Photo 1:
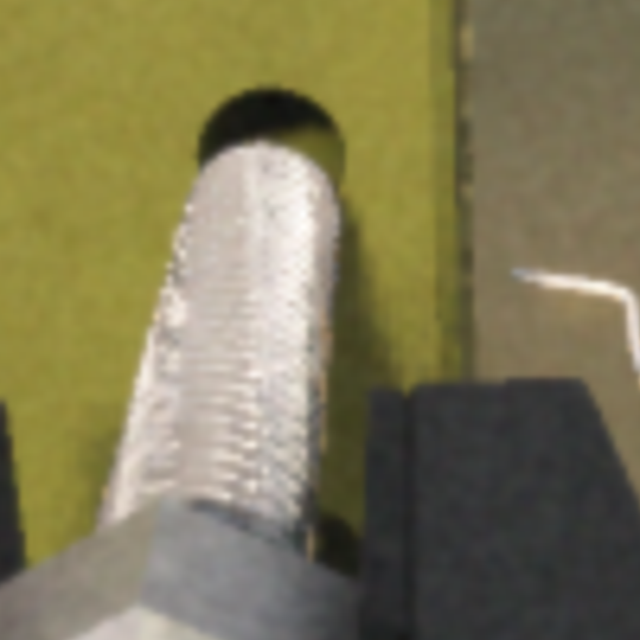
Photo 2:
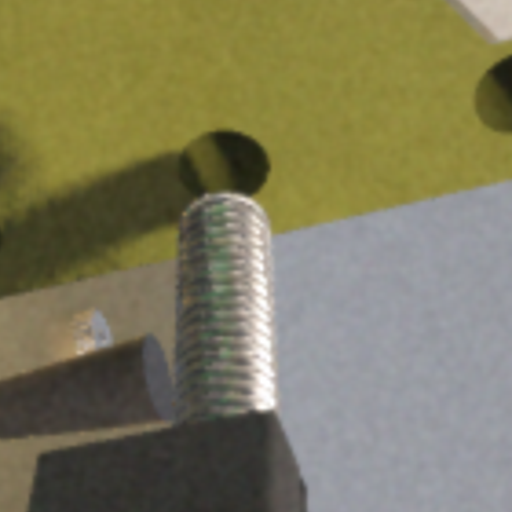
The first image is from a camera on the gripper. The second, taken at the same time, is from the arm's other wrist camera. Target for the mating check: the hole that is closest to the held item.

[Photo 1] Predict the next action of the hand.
It's lined up and straight, so push it straight in.
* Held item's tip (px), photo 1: (263, 212)
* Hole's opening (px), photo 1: (271, 157)
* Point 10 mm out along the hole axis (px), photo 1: (264, 203)
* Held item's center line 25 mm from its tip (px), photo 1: (237, 358)
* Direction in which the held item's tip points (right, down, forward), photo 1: [-0.02, -0.41, 0.91]
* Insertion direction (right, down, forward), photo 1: [-0.03, -0.41, 0.91]
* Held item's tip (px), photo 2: (224, 226)
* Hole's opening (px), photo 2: (223, 168)
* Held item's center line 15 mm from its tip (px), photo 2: (224, 311)
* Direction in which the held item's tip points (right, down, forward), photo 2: [-0.01, -0.77, 0.64]
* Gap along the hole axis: 11.5 mm
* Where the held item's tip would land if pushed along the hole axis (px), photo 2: (223, 168)
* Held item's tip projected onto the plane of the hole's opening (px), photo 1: (272, 158)
